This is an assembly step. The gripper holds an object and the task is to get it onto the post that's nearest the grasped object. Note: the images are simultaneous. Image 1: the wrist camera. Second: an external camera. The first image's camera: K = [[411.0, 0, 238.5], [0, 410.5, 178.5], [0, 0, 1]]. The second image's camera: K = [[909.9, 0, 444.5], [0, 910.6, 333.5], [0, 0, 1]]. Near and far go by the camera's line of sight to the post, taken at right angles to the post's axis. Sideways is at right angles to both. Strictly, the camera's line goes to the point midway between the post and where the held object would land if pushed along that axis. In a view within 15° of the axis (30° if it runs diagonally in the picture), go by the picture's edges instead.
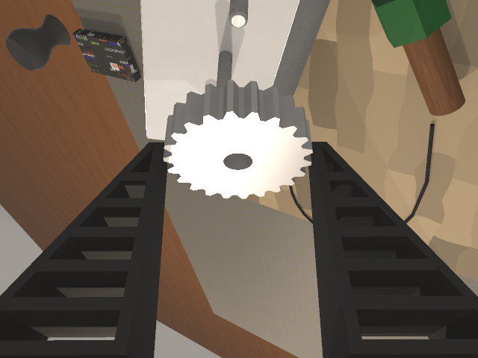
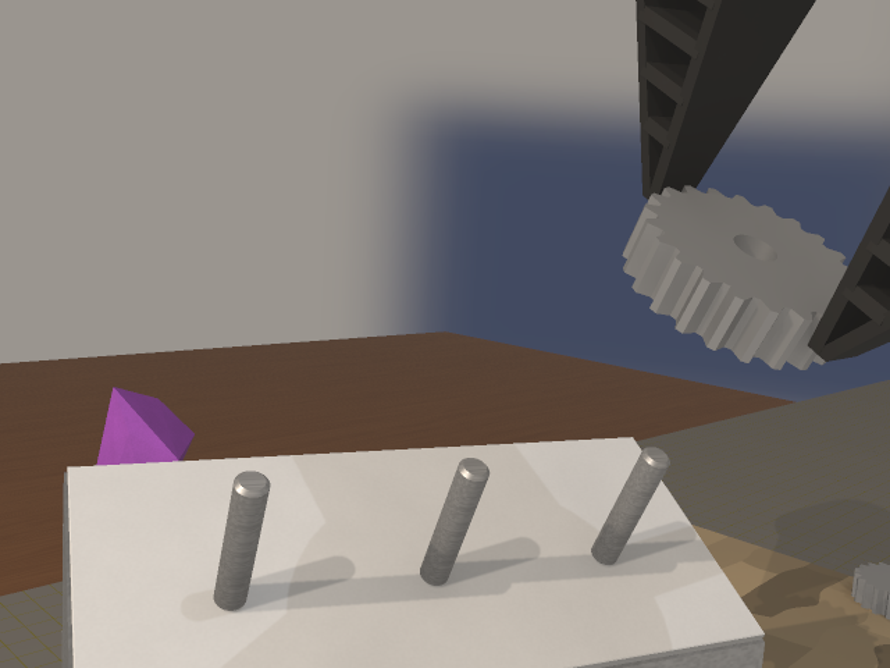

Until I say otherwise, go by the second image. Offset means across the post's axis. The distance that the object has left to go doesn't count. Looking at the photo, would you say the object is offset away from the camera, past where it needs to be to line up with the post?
No
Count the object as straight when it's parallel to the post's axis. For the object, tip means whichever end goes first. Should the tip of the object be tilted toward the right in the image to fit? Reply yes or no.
yes
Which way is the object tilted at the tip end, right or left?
Left
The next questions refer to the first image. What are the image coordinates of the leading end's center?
(237, 132)
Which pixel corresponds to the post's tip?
(238, 21)
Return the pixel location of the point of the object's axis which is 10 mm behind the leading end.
(237, 157)
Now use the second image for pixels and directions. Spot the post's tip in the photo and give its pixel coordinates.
(657, 455)
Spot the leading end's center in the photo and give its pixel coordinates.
(728, 295)
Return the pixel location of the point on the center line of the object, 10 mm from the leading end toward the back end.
(752, 254)
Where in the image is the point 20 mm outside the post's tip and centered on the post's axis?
(692, 390)
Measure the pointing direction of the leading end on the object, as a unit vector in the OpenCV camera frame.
[-0.27, 0.77, 0.58]
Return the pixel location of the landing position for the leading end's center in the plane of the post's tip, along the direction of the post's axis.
(640, 463)
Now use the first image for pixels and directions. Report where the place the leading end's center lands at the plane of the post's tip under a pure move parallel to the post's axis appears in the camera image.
(241, 35)
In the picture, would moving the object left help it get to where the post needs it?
Yes
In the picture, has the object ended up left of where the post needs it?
No
